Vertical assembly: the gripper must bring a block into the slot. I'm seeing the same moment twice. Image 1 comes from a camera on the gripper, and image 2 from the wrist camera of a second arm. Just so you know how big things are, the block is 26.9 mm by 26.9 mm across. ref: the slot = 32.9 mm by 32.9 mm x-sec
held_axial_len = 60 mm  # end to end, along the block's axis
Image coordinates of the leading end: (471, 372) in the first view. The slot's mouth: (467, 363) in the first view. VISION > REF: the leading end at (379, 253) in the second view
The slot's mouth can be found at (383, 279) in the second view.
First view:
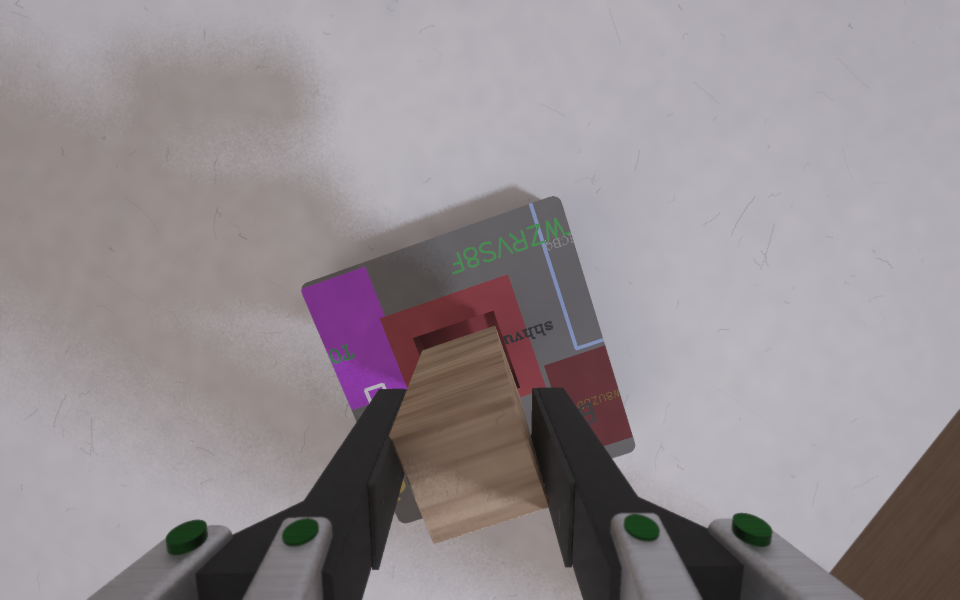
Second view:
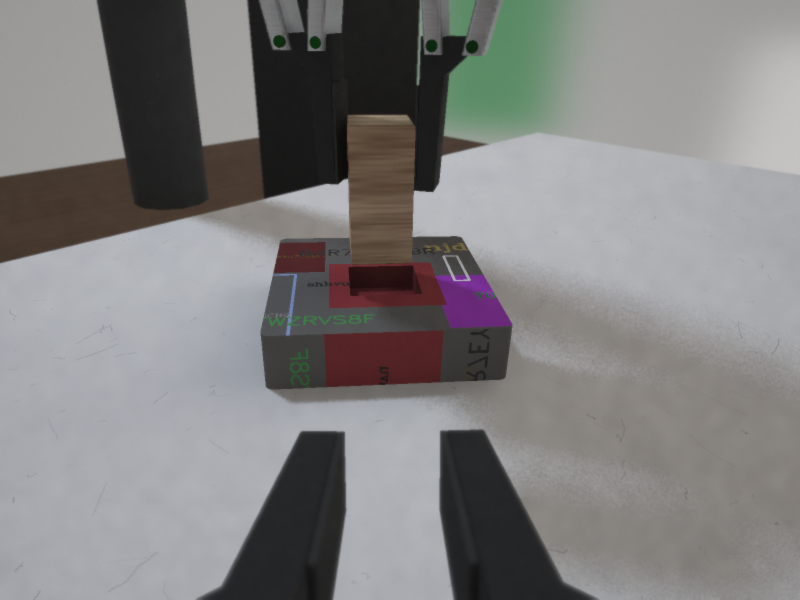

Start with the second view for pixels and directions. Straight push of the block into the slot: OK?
Yes. It's lined up and straight, so slide it straight in.
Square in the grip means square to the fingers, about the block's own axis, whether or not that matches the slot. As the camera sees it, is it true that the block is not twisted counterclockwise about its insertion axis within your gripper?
No
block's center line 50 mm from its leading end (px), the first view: (471, 447)
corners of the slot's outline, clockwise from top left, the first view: (412, 338), (493, 310), (520, 387), (441, 413)
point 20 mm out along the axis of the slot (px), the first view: (466, 382)
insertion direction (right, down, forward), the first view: [-0.01, -0.17, 0.99]
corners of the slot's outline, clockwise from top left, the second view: (348, 266), (413, 265), (422, 294), (350, 295)
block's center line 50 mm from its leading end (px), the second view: (379, 144)
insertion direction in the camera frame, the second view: [-0.03, 0.89, 0.45]
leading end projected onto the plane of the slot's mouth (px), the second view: (379, 280)
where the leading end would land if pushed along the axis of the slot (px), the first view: (471, 359)
